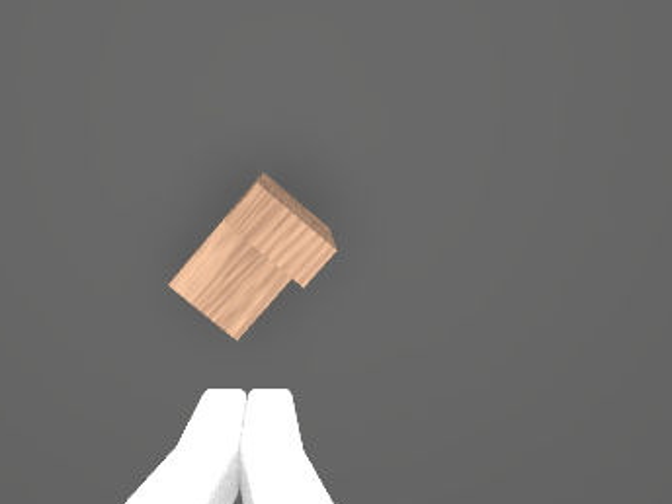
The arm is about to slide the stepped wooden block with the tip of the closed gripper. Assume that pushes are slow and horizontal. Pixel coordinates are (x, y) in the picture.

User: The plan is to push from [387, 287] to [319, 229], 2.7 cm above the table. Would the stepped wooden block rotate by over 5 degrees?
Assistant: Yes.
